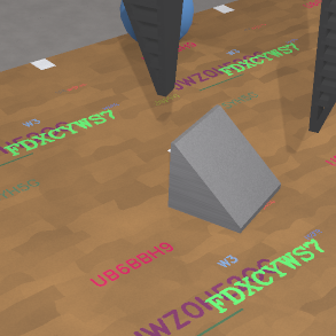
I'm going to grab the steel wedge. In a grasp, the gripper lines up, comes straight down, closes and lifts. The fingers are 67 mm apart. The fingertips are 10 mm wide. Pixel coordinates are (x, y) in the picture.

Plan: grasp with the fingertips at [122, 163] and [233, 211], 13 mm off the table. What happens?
It swings in the fingers, since they grip too far from its center of mass.
